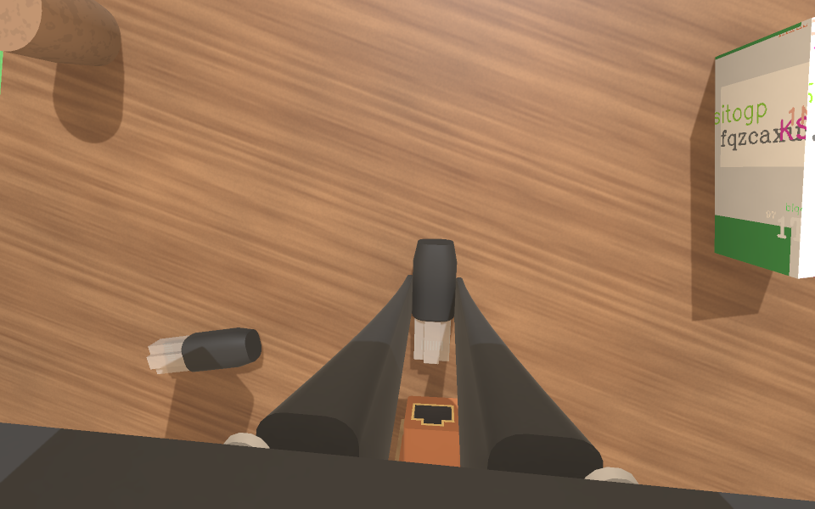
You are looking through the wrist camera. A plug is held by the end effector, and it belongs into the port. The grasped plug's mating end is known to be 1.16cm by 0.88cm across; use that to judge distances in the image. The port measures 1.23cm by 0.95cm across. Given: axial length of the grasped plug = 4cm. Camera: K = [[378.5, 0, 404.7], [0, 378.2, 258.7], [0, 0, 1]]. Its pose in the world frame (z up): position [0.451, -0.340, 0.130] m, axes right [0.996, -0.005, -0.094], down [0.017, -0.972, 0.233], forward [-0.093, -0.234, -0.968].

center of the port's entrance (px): (432, 412)
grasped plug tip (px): (431, 356)
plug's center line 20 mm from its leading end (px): (433, 300)
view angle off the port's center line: 54°
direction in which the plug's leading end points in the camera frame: [-0.02, 0.97, 0.24]
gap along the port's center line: 16 mm
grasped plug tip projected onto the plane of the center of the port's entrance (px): (430, 398)
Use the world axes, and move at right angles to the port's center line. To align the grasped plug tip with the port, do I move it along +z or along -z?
+z
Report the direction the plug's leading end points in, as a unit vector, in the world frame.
[-0.02, -1.00, 0.00]
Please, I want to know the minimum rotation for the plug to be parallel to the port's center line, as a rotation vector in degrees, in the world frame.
[0, 0, 1]
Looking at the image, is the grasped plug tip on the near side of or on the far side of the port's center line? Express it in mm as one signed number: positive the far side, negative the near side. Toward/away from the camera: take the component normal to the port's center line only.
8
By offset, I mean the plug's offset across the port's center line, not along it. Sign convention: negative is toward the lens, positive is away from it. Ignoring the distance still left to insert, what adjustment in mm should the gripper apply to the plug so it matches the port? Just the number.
-8
